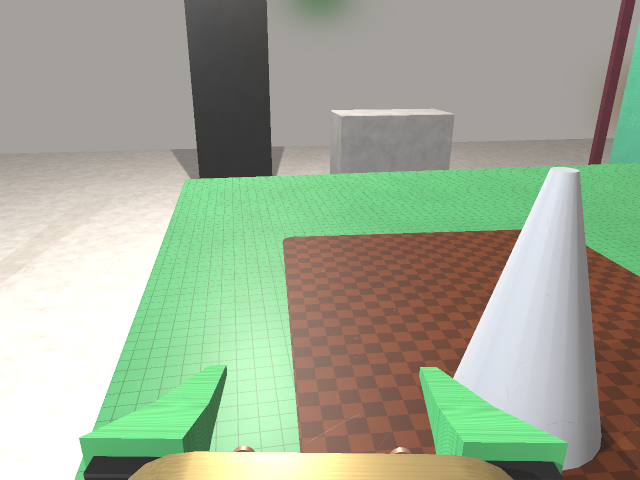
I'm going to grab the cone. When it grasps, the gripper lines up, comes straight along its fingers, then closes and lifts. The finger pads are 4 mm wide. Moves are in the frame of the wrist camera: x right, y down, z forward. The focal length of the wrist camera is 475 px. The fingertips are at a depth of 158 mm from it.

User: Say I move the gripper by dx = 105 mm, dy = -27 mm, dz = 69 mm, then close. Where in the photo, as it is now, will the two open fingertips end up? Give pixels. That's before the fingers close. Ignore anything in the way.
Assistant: (475, 273) and (610, 275)

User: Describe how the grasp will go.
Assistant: It's held firmly, and lifts cleanly.

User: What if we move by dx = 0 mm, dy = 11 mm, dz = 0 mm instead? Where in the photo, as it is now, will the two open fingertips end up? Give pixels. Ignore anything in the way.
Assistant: (227, 401) and (419, 403)

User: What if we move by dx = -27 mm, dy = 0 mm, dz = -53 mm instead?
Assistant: (58, 433) and (349, 437)

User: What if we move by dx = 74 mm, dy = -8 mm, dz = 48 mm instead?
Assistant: (420, 320) and (568, 321)

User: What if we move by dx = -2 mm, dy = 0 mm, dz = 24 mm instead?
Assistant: (234, 352) and (402, 353)
